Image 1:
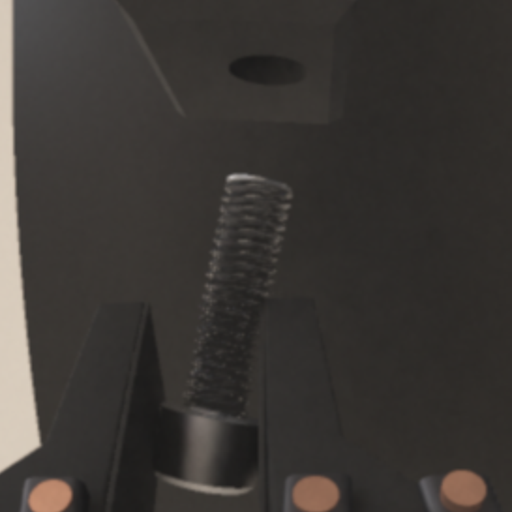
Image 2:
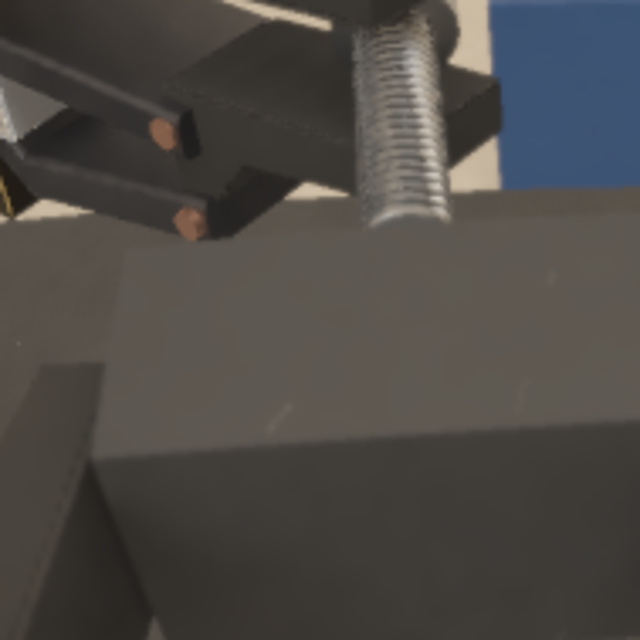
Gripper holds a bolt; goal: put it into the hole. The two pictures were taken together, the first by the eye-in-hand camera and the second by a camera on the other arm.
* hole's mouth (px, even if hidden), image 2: (368, 361)
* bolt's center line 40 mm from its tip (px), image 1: (206, 456)
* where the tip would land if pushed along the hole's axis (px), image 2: (412, 356)

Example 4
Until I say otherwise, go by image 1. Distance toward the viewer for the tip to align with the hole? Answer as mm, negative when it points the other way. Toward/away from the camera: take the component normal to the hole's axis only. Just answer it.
+4.1
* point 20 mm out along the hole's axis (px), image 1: (257, 204)
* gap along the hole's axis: 16.1 mm

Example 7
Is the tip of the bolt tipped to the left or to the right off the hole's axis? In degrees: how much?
right, 8°
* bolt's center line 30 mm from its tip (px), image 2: (396, 55)
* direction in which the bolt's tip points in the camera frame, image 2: [0.11, 0.87, -0.48]
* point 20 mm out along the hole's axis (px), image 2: (366, 224)
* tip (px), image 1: (260, 183)
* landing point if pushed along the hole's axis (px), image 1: (268, 81)
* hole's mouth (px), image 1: (268, 70)
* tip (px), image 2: (407, 243)

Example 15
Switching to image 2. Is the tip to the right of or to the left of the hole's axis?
right
